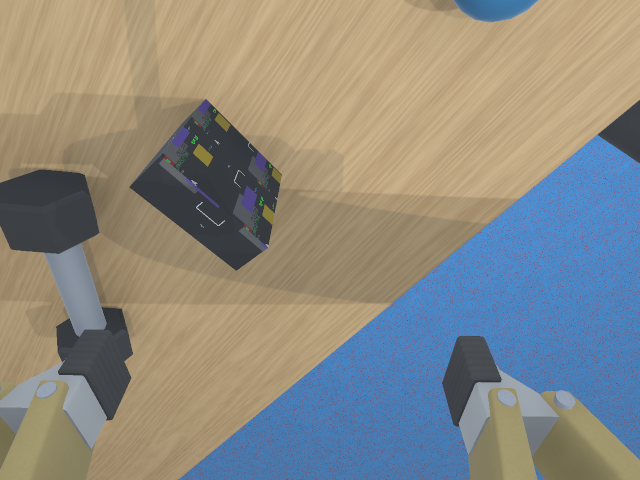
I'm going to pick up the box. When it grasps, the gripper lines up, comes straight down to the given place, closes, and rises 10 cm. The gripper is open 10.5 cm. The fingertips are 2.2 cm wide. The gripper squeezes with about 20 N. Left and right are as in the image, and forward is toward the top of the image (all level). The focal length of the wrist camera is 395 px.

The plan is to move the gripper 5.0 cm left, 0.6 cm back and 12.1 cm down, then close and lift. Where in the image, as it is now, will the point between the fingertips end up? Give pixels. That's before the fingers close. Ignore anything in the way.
(216, 190)

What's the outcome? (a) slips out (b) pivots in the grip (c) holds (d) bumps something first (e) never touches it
c

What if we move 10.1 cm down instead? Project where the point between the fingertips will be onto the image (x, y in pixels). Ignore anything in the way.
(300, 199)

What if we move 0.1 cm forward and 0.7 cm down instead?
(287, 338)

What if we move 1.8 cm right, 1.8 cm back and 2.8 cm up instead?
(341, 477)

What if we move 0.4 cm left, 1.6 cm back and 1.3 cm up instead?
(273, 422)

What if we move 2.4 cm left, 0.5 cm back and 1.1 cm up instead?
(206, 397)

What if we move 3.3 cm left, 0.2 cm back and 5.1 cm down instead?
(218, 262)

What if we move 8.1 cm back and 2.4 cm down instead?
(298, 421)
